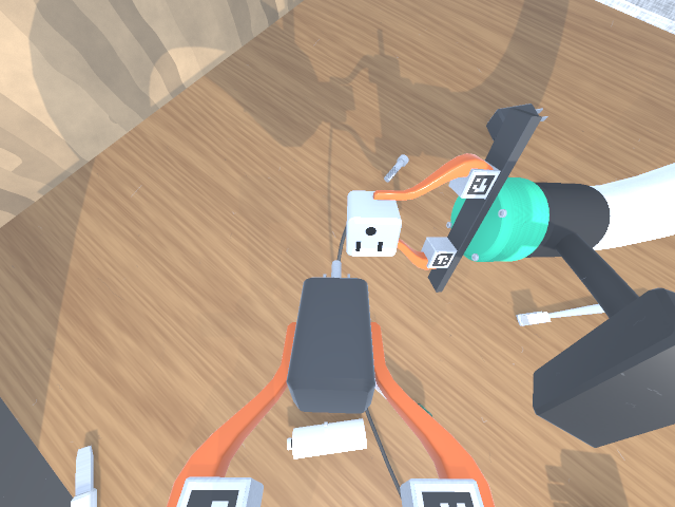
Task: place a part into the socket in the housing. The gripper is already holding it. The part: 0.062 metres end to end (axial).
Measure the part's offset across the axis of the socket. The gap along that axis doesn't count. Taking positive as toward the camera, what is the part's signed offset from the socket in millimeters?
-4 mm

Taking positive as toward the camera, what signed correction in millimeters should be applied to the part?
+4 mm

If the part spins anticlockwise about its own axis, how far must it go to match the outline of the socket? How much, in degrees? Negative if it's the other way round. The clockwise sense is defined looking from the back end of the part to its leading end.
-1
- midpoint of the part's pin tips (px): (336, 270)
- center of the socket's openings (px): (369, 239)
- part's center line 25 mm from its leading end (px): (335, 311)
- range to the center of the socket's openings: 14.3 cm
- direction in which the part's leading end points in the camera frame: [0.03, -0.67, 0.74]
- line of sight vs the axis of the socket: 39 deg
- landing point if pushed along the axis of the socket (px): (337, 245)
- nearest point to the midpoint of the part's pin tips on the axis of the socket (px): (372, 264)
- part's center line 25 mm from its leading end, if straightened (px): (335, 310)
